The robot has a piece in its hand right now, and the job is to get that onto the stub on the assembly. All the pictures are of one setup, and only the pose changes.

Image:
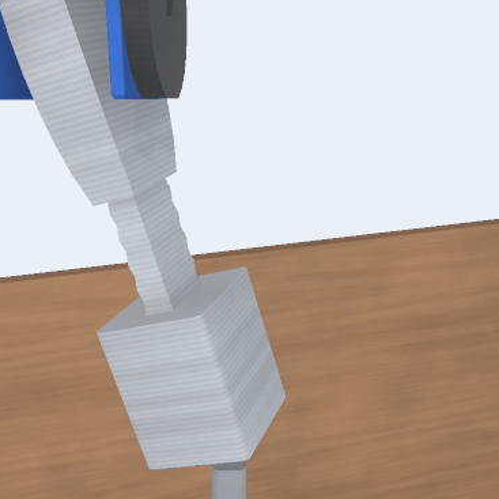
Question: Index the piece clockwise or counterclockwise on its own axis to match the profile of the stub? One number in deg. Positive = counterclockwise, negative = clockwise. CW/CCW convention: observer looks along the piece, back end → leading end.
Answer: 21.4
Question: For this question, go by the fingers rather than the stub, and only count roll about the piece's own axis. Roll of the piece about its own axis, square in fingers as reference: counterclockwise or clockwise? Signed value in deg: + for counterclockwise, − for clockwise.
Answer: -12.8
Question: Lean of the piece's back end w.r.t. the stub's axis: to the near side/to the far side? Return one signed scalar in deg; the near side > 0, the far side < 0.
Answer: 0.6
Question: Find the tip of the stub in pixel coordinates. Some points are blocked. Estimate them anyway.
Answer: (228, 458)
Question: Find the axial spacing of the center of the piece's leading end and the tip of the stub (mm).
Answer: 4.2 mm

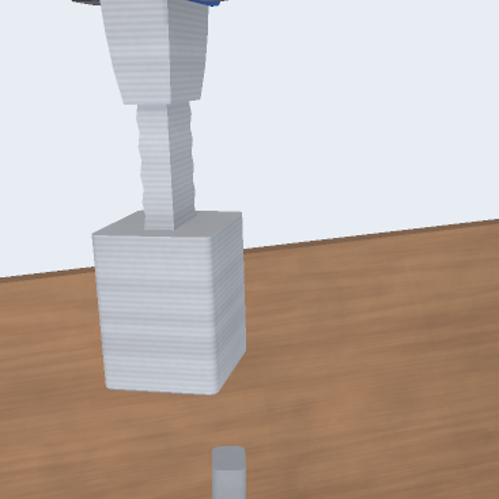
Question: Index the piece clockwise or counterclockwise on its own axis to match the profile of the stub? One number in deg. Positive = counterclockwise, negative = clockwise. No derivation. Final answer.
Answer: 14.7
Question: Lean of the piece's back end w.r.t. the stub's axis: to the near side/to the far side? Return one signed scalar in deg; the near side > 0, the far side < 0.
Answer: 0.2
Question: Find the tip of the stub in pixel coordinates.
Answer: (228, 458)
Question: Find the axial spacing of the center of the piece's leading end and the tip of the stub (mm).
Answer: 12.3 mm

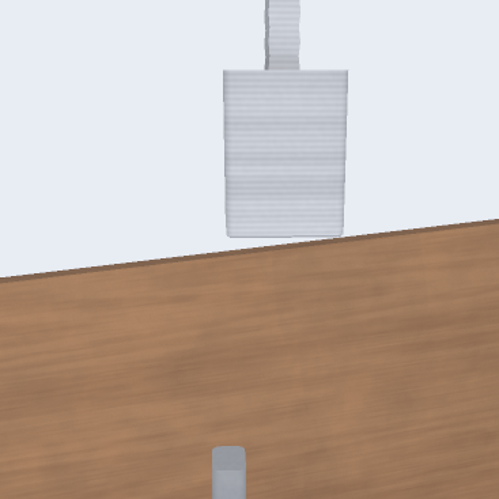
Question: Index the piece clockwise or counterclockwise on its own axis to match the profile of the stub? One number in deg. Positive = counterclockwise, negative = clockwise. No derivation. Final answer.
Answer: 0.0
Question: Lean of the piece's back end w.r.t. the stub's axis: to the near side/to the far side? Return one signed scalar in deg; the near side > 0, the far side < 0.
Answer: 0.1
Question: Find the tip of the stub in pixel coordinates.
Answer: (228, 458)
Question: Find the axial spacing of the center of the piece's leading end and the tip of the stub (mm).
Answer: 29.6 mm

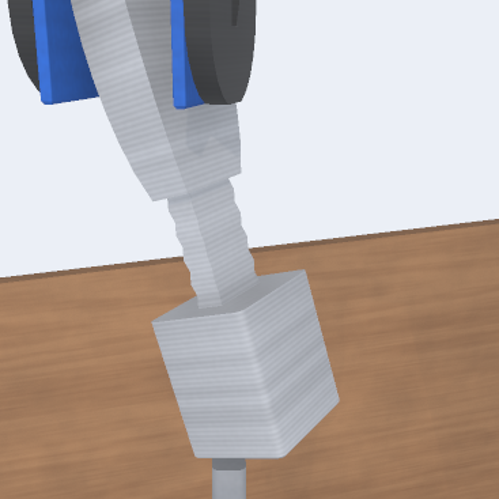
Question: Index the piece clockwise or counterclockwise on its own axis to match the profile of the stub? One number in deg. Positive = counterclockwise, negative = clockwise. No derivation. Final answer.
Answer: 33.8
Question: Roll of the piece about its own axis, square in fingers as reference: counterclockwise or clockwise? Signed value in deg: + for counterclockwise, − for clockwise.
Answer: -18.2
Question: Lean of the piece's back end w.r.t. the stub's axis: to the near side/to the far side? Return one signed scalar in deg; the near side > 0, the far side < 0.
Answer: -3.1
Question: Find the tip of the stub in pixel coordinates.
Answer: (228, 458)
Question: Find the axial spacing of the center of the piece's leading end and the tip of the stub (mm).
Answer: 3.8 mm

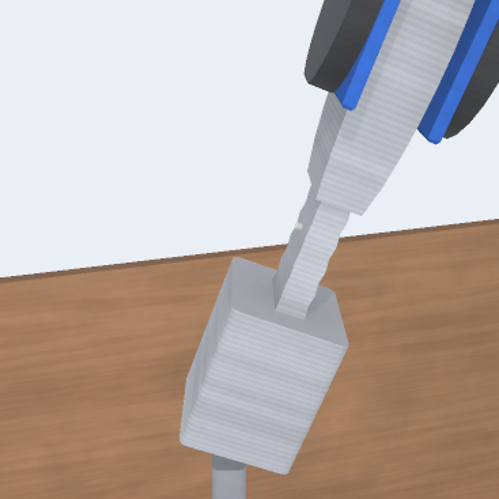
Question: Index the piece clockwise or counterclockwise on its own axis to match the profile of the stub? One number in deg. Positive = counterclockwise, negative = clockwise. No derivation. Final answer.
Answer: 0.0
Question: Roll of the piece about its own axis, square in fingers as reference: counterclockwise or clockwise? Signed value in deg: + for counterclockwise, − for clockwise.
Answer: 0.0
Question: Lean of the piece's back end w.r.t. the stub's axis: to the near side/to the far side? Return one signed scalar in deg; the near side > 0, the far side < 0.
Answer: 8.3
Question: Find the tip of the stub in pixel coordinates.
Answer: (228, 458)
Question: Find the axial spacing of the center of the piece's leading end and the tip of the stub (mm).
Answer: 5.4 mm

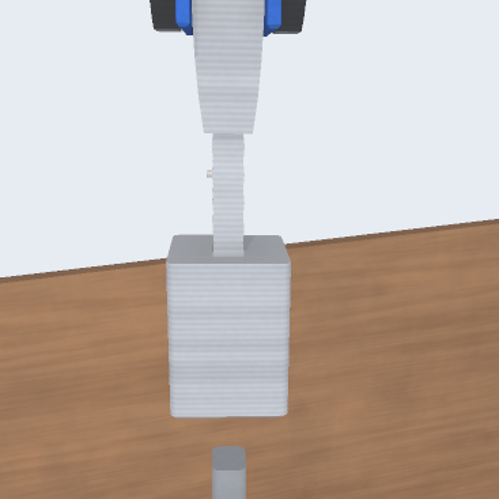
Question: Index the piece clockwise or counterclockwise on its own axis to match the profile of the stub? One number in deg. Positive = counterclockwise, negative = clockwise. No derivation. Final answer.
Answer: 0.0
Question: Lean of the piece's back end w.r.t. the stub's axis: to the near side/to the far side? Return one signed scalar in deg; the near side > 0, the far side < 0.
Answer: 0.0
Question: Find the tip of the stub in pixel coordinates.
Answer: (228, 458)
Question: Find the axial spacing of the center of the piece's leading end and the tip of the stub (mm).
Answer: 9.3 mm
